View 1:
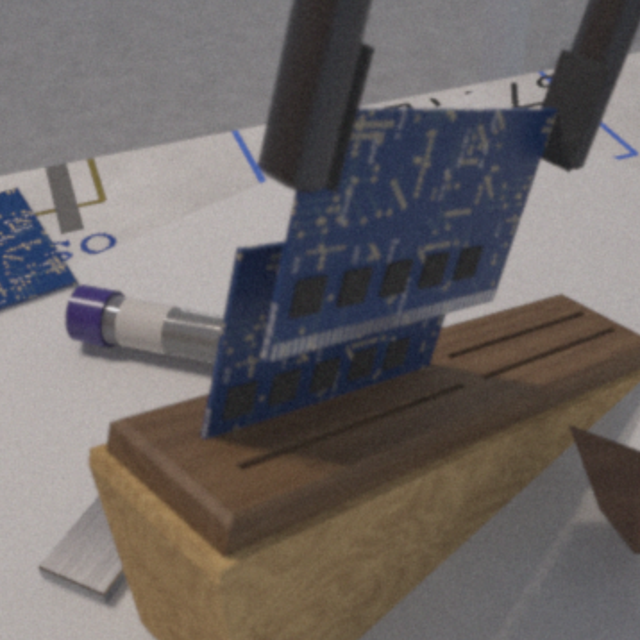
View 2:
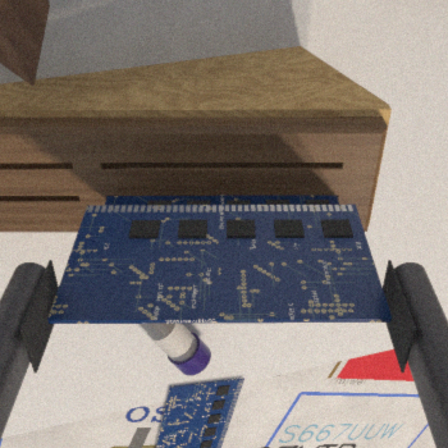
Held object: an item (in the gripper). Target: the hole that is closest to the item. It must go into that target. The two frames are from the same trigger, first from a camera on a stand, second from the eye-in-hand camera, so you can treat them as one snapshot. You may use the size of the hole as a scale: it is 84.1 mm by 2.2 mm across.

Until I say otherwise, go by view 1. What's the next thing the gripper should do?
It's lined up and straight, so guide it straight in.
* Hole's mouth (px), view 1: (365, 420)
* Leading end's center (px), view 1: (392, 326)
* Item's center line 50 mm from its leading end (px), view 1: (451, 117)
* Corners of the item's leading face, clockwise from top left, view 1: (266, 358), (484, 300), (489, 302), (271, 361)
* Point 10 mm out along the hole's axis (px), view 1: (375, 386)
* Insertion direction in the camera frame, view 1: [-0.23, 0.85, 0.47]
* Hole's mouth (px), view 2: (221, 166)
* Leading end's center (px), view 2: (221, 206)
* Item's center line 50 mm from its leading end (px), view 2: (220, 316)
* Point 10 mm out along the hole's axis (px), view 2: (221, 180)
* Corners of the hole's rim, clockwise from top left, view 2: (104, 163), (338, 162), (338, 168), (105, 169)
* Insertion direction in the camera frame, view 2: [0.00, -0.66, 0.75]
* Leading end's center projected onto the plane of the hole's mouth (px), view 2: (222, 166)
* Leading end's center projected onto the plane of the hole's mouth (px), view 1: (365, 420)
